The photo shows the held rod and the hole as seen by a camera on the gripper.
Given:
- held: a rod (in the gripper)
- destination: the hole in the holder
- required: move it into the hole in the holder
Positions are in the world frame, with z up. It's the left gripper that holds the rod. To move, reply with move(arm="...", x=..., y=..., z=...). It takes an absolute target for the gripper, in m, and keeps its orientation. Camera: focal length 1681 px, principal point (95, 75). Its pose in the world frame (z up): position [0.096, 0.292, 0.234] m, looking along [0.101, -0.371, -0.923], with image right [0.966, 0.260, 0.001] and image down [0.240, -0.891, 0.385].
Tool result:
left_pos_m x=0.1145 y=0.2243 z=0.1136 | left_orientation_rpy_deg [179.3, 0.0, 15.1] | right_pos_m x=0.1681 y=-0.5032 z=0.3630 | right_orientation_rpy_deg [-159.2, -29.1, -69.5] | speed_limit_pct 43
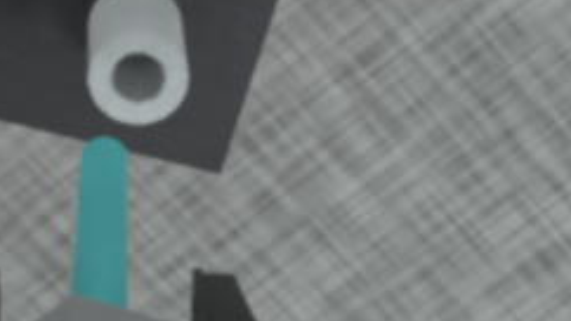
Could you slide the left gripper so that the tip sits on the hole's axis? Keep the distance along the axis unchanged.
move(arm="left", x=0.1179, y=0.2262, z=0.1136)
